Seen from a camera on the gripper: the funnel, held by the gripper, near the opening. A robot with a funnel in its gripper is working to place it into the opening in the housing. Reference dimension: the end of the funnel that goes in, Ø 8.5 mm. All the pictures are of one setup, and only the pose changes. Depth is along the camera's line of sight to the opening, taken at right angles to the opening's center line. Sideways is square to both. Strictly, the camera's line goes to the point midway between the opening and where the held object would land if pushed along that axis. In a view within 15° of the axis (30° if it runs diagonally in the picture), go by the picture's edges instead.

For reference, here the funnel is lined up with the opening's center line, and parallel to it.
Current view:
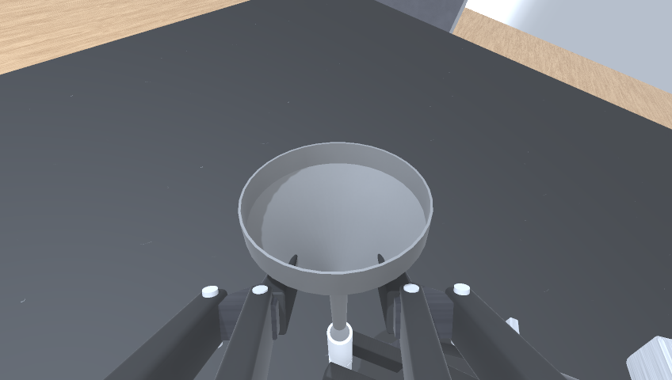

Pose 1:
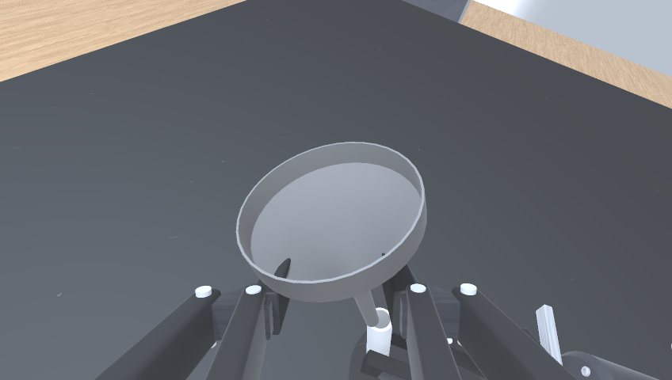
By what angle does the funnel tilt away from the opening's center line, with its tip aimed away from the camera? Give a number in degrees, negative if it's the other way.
2.4

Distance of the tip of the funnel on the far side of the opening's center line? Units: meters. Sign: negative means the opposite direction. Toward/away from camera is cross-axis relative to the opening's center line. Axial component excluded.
-0.0034
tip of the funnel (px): [372, 320]
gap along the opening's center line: 0.0042 m

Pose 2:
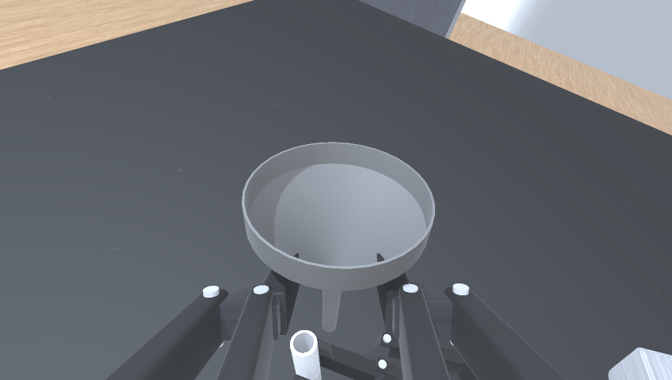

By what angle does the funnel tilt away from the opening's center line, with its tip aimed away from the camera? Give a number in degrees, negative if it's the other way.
0.0

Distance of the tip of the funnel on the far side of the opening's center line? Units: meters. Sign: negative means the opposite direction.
0.0049
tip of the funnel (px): [329, 325]
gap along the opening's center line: 0.0025 m

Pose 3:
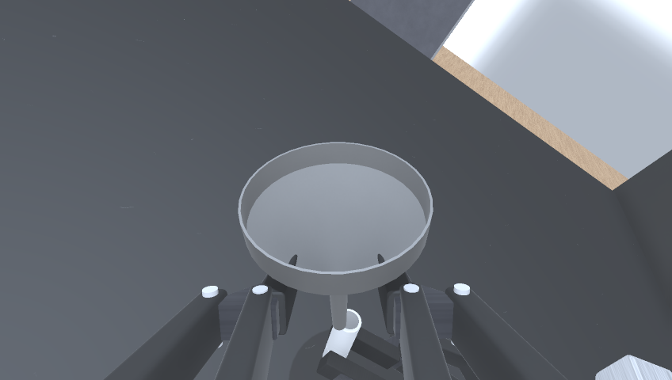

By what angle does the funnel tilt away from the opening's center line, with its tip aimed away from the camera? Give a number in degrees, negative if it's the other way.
5.8

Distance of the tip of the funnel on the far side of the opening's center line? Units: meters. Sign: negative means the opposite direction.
-0.0053
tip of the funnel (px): [339, 323]
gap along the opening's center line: 0.0018 m

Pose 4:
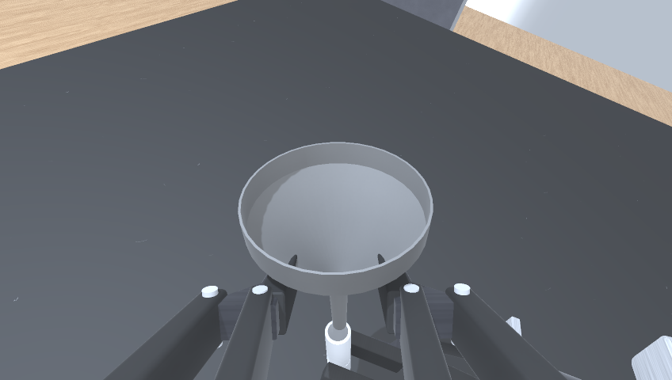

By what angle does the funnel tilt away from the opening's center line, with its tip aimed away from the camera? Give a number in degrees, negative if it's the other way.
0.0

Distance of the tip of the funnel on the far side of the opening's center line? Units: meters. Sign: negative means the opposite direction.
0.0020
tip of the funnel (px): [339, 323]
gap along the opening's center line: 0.0038 m

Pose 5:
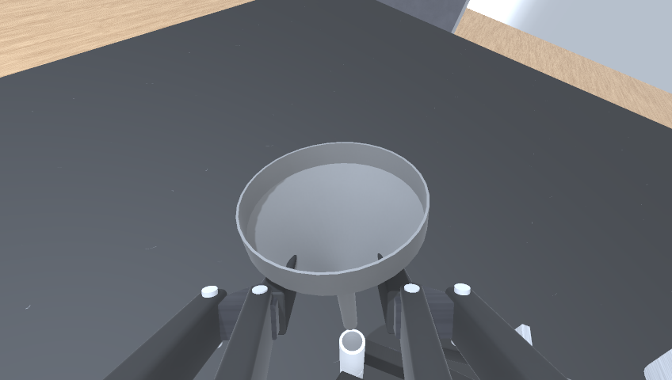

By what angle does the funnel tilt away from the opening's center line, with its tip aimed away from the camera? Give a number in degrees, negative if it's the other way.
0.2

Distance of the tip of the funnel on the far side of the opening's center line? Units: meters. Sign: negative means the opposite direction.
0.0046
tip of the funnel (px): [350, 323]
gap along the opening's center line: 0.0085 m

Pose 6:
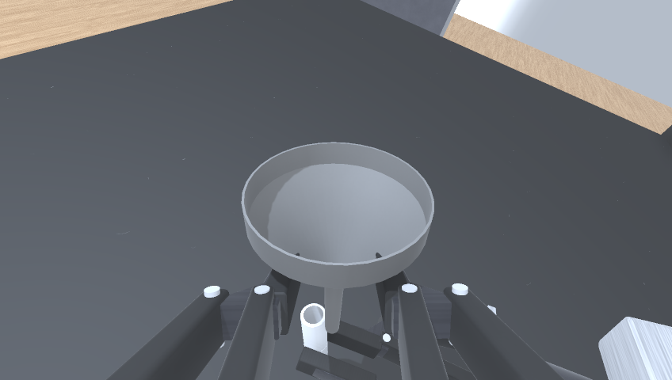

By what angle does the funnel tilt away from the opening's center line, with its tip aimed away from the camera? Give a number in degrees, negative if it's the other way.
-1.5

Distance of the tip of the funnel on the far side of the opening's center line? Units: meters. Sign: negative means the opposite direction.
-0.0076
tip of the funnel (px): [332, 327]
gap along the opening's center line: 0.0003 m

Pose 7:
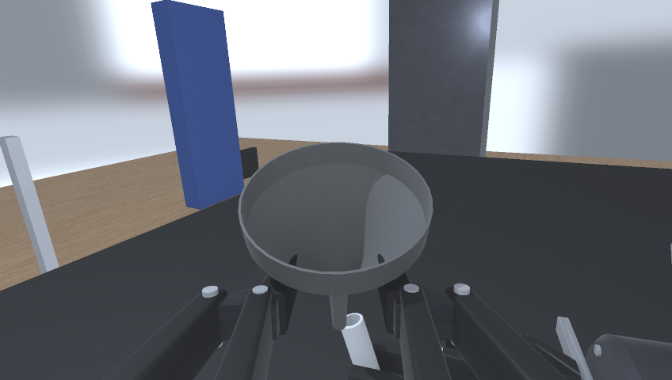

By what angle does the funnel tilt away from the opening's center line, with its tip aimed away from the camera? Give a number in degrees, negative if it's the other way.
31.7

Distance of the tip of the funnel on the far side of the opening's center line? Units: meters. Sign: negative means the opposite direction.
-0.0100
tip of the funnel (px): [339, 323]
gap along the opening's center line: 0.0064 m
